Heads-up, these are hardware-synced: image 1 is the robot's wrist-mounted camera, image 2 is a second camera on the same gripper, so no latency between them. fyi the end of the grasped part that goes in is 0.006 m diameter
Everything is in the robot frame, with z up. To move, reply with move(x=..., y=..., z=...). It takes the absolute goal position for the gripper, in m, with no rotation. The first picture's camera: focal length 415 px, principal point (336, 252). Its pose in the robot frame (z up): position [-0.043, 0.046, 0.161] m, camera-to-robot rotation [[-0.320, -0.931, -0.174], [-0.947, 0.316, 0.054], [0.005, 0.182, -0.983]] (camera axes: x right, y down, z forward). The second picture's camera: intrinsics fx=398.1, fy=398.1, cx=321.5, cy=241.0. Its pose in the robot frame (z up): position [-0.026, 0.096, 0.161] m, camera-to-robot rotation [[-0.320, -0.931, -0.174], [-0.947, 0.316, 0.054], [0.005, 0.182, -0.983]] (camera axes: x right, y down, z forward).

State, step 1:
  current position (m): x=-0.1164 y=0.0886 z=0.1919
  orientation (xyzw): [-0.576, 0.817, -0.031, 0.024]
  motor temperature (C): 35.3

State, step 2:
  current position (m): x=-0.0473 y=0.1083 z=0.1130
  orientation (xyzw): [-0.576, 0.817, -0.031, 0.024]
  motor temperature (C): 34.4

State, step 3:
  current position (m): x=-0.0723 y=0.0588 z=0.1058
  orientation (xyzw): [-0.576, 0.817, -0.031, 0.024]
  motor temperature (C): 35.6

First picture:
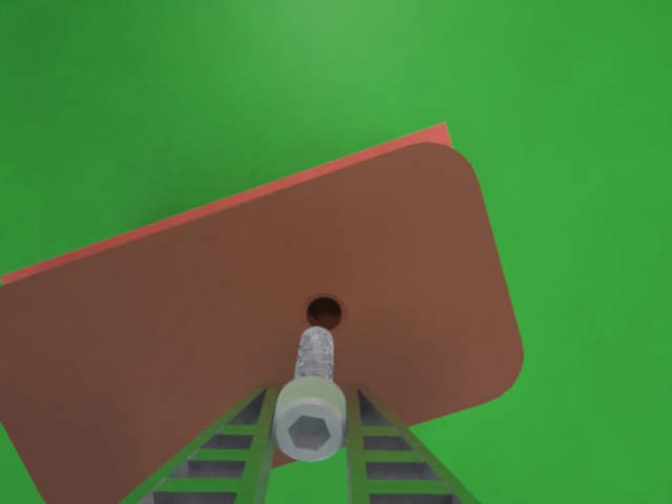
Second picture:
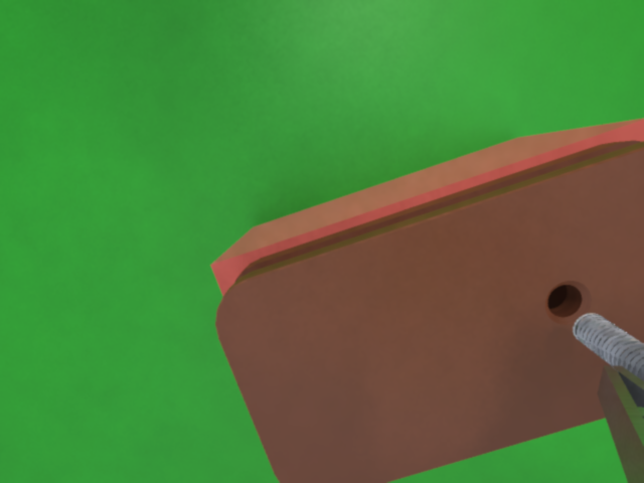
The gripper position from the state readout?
x=-0.0723 y=0.0588 z=0.1058
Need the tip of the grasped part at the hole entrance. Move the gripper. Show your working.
Now at x=-0.0723 y=0.0588 z=0.1058
Move by x=0.0013 y=-0.0016 z=-0.0081
x: -0.0723 + 0.0013 = -0.0710
y: 0.0588 - 0.0016 = 0.0572
z: 0.1058 - 0.0081 = 0.0977
Answer: move(x=-0.0710, y=0.0572, z=0.0977)
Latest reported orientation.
[-0.576, 0.817, -0.031, 0.024]
